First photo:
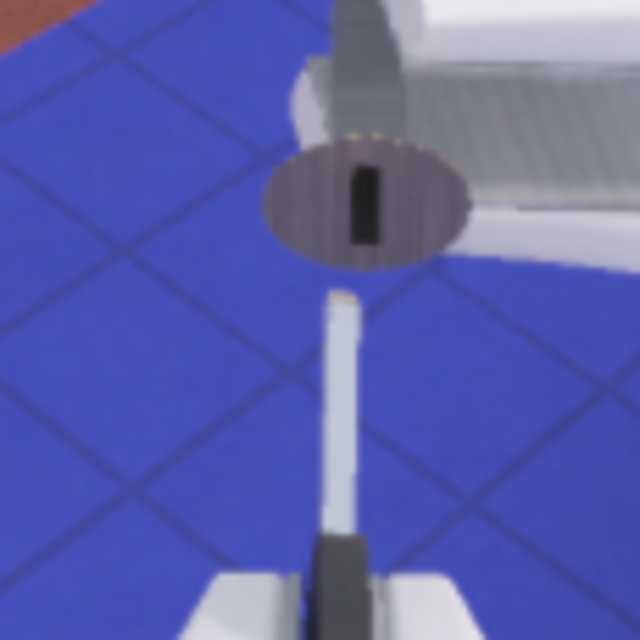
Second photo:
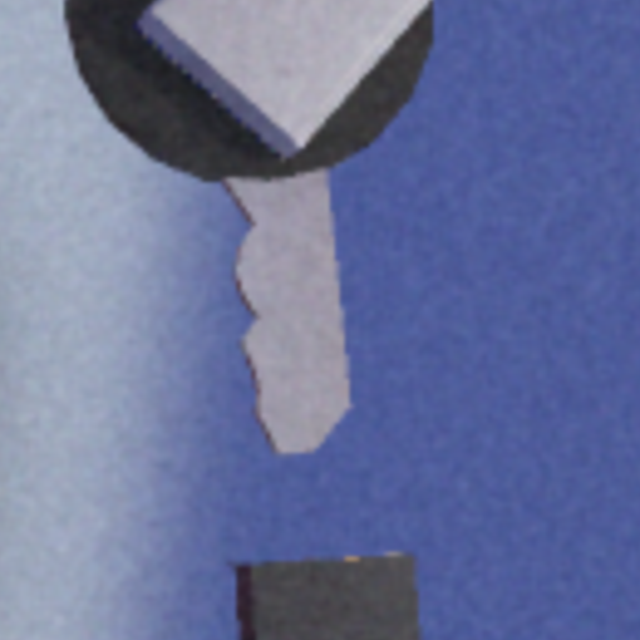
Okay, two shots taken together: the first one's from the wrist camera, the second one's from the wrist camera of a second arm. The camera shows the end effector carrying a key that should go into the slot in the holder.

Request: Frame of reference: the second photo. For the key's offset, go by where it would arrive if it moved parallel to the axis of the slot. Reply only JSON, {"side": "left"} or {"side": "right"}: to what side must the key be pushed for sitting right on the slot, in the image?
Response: {"side": "right"}
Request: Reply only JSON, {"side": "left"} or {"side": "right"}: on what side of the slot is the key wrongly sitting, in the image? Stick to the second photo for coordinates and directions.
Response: {"side": "left"}
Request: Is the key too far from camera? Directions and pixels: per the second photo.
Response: Yes
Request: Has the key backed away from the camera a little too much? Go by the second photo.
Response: Yes
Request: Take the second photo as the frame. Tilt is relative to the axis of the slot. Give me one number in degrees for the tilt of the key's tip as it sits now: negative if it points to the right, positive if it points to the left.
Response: -2°
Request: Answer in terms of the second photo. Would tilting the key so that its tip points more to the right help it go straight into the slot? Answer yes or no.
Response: no
